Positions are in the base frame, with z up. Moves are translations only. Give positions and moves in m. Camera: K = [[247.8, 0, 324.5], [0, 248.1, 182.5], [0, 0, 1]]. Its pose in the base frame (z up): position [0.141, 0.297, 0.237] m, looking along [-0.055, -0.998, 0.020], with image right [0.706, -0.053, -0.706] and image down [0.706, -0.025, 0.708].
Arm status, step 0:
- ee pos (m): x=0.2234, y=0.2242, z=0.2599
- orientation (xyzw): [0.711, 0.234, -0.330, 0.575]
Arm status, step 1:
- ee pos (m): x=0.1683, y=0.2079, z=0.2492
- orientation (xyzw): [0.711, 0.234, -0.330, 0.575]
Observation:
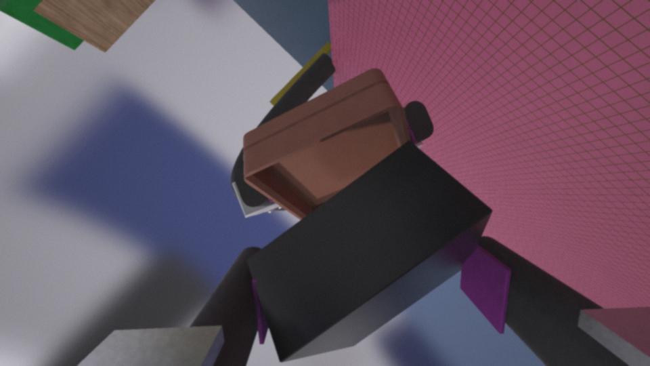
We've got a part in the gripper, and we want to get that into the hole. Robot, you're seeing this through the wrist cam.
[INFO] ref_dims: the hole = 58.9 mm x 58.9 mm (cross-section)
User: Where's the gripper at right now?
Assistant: x=0.1683, y=0.2079, z=0.2492
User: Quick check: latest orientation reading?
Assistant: [0.711, 0.234, -0.330, 0.575]
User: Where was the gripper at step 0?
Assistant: x=0.2234, y=0.2242, z=0.2599
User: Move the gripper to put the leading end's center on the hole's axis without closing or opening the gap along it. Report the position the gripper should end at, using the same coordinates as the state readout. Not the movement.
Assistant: x=0.1737, y=0.1992, z=0.2504
